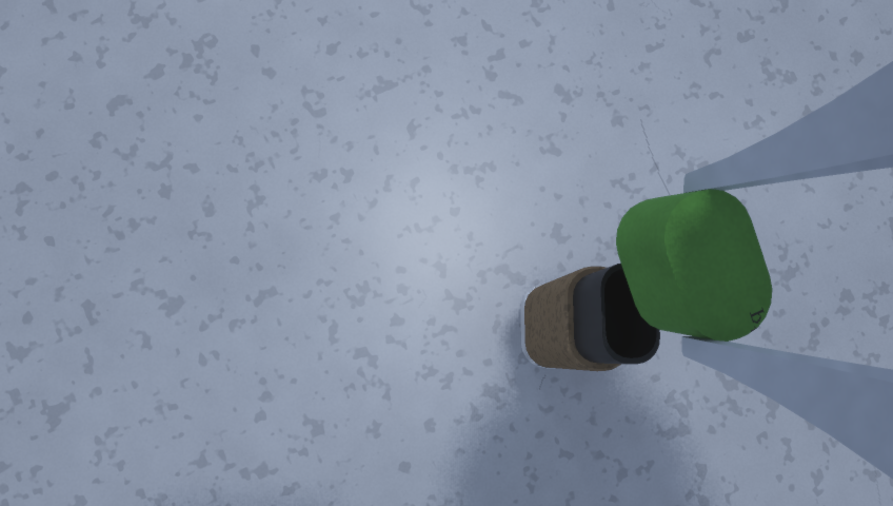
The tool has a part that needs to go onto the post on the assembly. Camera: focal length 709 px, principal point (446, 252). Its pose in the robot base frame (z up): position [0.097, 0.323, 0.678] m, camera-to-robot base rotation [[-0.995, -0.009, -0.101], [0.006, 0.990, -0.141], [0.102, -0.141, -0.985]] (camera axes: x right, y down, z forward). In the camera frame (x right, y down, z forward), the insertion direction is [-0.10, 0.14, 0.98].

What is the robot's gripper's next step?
Tilt the part's tail end 9.0° toward the top of the picture and 5.6° toward the viewer, pivoting on its leading end. Turn it 21.5° clockwise, as seen from its tail end. Move the part 8 mm toward the bottom of the picture and 4 mm toward the viewer. Then push it straight on.
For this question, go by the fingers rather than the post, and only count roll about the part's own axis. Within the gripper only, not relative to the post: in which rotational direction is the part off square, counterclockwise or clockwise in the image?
Counterclockwise
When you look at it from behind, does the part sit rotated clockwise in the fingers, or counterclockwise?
counterclockwise
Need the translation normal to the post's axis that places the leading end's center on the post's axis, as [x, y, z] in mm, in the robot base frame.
[2.3, 8.8, 0.0]
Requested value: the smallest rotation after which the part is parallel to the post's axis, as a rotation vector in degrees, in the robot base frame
[8, 7, 0]
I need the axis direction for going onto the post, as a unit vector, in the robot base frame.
[0.00, 0.00, -1.00]
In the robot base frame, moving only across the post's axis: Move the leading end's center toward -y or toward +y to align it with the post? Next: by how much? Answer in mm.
9 mm +y
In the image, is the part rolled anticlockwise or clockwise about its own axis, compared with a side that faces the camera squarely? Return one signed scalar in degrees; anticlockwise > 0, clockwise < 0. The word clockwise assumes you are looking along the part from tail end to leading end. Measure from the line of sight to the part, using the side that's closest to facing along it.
21.5
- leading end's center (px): (664, 264)
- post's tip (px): (630, 312)
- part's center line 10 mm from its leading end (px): (692, 264)
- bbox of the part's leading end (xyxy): [615, 197, 710, 330]
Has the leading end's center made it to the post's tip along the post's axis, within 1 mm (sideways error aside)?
no
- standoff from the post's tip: 14 mm
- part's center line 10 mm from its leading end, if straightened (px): (686, 257)
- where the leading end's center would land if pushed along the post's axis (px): (638, 272)
